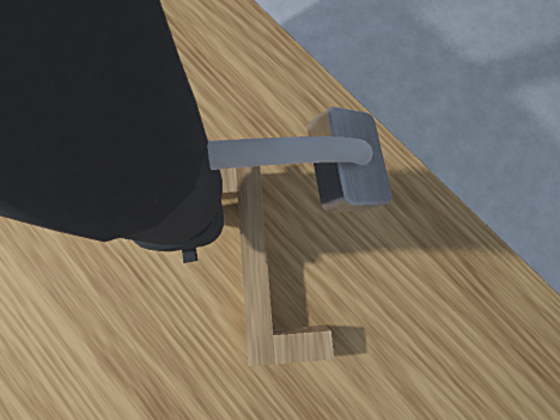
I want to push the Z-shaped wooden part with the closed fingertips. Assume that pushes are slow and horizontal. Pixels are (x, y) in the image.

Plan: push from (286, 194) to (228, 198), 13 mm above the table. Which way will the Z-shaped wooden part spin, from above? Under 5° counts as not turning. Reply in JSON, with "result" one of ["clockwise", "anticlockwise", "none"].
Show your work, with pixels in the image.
In the image, it goes mostly left.
The center of mass is at (254, 260).
The push's line passes above the center of mass.
Pushing left, above the center of mass, turns it counterclockwise.
Answer: {"result": "anticlockwise"}
